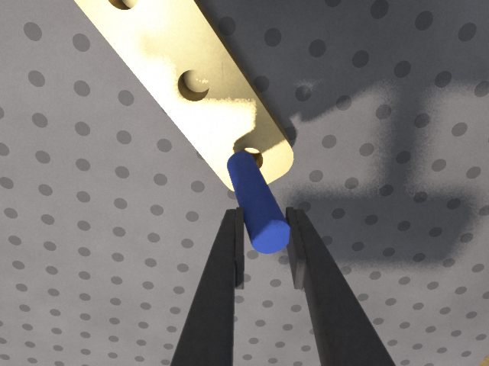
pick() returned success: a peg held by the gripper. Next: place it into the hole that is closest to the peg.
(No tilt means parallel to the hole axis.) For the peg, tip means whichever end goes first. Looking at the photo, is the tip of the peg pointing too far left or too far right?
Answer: It's pointing too far left.

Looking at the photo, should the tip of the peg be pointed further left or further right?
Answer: It should be pointed further right.

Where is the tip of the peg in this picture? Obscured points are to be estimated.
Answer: (240, 164)

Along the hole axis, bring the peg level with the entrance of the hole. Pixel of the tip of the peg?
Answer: (240, 154)

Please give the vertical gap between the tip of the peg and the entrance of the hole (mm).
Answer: 9 mm

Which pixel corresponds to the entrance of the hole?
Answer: (249, 160)

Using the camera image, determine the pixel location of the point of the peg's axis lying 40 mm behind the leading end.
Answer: (268, 231)

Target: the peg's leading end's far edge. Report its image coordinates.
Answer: (241, 177)

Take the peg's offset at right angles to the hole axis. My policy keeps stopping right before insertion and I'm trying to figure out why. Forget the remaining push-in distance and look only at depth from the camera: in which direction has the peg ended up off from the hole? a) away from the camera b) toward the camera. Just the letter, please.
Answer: b

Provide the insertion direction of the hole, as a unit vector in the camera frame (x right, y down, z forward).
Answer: [0.00, -0.48, 0.88]

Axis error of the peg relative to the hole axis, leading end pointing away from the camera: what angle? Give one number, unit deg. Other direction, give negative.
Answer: 0

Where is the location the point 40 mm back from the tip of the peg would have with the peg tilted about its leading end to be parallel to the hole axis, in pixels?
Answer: (240, 234)

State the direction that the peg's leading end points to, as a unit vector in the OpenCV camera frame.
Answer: [-0.18, -0.46, 0.87]
